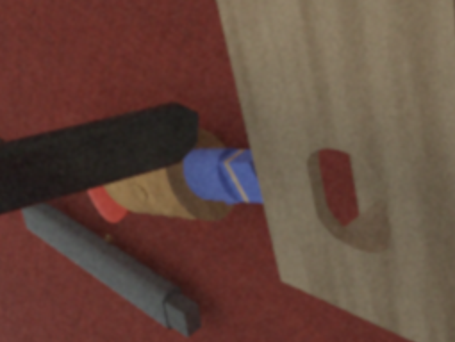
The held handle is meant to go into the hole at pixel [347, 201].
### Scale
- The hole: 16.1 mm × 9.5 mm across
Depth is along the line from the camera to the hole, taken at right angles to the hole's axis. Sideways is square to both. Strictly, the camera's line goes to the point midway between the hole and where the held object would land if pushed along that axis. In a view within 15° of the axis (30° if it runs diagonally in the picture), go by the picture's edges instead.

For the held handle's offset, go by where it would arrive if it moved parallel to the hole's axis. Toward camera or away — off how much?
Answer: 10.8 mm away from the camera.

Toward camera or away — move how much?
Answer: 10.8 mm toward the camera.

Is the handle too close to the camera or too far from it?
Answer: Too far

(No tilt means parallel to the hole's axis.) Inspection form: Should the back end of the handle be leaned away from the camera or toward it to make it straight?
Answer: The back end should be leaned 16° away from the camera.

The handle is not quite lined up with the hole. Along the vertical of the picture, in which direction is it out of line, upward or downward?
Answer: Upward

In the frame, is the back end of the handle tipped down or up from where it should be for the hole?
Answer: up
